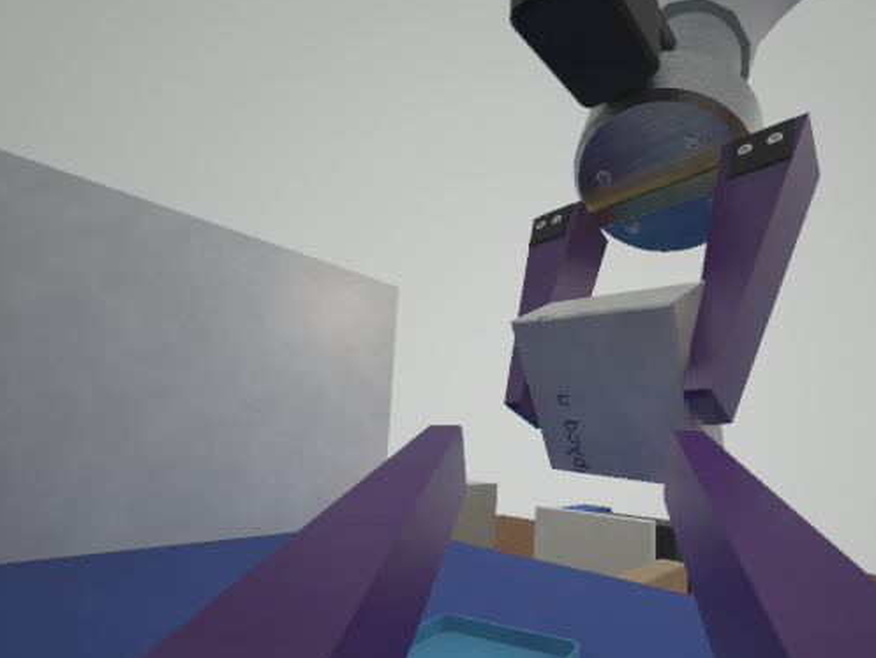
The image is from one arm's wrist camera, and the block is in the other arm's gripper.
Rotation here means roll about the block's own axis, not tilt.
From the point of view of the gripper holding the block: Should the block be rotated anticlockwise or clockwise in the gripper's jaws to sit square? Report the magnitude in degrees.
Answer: 4 deg clockwise
